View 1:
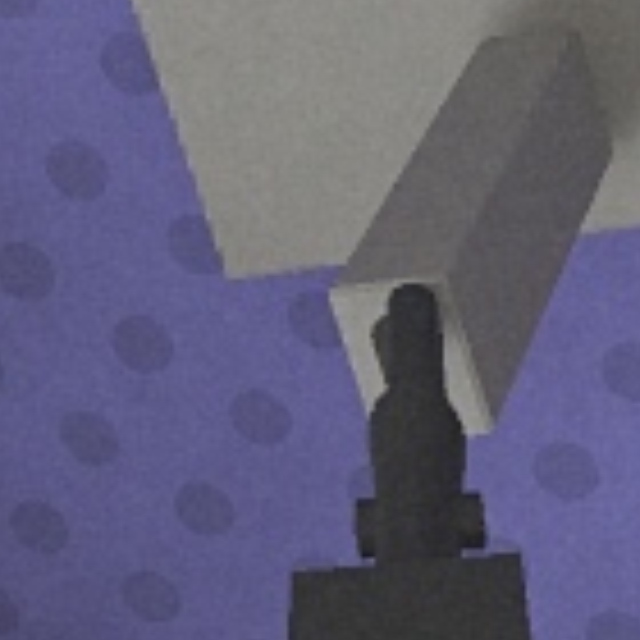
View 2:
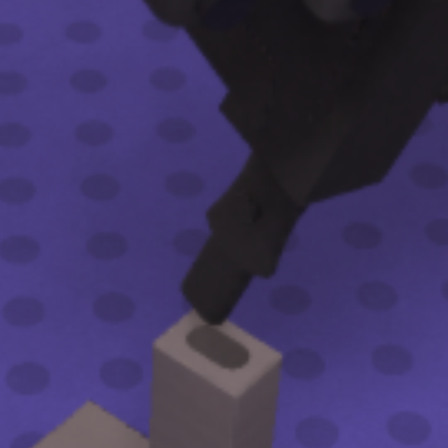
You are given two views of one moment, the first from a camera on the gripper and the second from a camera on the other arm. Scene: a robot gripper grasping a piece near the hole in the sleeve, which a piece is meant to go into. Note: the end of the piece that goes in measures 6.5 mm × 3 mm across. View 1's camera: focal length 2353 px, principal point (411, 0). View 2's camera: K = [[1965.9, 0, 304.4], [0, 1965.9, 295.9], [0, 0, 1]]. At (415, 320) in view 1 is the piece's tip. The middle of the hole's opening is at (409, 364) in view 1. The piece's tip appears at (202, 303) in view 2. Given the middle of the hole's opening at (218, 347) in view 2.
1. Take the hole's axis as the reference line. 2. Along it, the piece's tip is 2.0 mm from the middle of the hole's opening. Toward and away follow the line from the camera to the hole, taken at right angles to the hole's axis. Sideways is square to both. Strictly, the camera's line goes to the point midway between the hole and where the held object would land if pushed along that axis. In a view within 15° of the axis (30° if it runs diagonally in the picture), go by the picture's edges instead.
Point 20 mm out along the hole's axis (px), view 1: (309, 557)
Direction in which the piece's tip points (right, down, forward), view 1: [-0.01, -0.59, 0.81]
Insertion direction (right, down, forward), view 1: [0.27, -0.39, 0.88]
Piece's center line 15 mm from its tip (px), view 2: (261, 208)
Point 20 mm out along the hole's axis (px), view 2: (229, 205)
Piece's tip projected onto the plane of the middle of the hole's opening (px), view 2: (201, 317)
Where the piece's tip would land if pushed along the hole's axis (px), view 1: (424, 303)
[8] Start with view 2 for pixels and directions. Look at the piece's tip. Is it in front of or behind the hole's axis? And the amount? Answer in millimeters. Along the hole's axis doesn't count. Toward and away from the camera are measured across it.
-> 4 mm behind
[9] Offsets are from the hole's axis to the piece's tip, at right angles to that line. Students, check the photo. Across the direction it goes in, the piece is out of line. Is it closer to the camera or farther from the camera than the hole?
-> Farther
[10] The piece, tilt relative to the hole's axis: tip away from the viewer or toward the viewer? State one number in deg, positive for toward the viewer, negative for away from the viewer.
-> 0
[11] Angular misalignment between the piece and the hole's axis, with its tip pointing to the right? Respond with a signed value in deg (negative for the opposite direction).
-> -20
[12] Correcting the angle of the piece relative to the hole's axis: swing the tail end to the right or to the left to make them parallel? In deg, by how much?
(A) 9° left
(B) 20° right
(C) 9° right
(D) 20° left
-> D
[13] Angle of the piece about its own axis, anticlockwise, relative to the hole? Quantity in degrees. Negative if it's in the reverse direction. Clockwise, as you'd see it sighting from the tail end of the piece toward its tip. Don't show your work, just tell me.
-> -11
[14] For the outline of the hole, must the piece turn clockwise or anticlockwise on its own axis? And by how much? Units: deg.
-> 11° anticlockwise
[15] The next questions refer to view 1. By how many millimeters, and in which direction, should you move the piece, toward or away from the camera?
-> 5 mm away from the camera
